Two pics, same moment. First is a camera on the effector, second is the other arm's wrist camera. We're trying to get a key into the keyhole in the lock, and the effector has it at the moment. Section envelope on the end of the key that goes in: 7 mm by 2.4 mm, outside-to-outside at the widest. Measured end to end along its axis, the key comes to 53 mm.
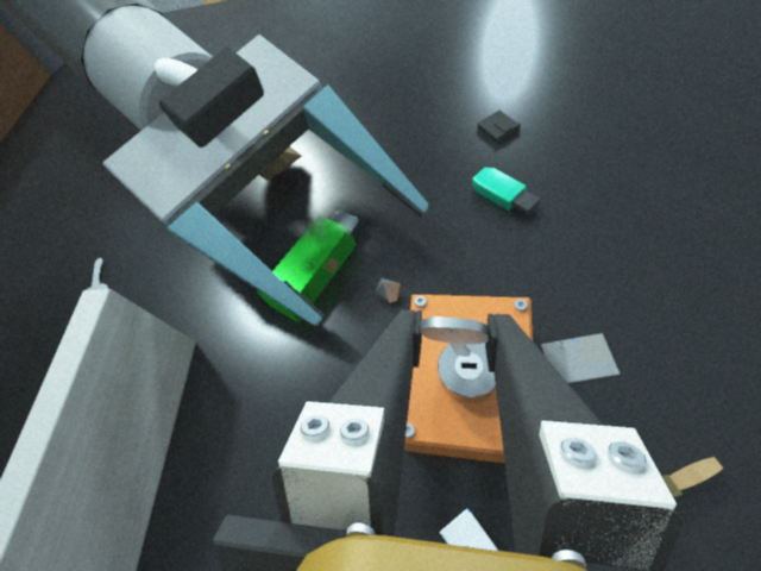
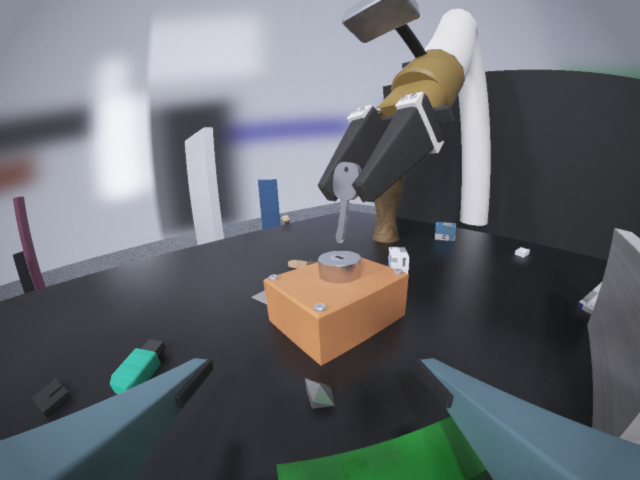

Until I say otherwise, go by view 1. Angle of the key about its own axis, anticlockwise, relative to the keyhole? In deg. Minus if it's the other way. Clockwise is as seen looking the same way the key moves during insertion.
-2
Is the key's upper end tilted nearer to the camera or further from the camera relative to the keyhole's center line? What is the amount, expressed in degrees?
8° nearer
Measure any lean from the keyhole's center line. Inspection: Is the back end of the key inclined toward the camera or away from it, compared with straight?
The back end is inclined 8° toward the camera.
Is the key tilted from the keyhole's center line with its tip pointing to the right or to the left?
right
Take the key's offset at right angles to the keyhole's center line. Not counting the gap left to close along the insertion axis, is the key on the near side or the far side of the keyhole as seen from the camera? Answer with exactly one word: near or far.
far
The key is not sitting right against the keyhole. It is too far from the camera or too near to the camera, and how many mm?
Too far from the camera, by 1.7 mm.
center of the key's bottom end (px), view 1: (464, 354)
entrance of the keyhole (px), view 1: (468, 365)
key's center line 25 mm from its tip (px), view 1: (458, 341)
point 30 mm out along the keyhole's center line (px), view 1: (468, 343)
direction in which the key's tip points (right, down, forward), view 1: [0.28, 0.36, 0.89]
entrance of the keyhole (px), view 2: (339, 257)
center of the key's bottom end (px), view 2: (339, 242)
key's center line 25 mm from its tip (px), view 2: (344, 205)
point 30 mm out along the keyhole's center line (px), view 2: (338, 214)
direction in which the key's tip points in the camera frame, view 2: [-0.10, 0.96, 0.27]
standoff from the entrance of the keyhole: 11.5 mm
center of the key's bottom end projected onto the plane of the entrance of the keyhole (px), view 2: (339, 258)
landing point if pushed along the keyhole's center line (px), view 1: (464, 362)
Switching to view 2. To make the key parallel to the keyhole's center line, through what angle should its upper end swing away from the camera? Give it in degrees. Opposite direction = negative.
-2
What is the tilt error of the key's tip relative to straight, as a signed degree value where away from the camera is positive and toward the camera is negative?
-2°
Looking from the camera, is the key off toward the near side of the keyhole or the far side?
Near side
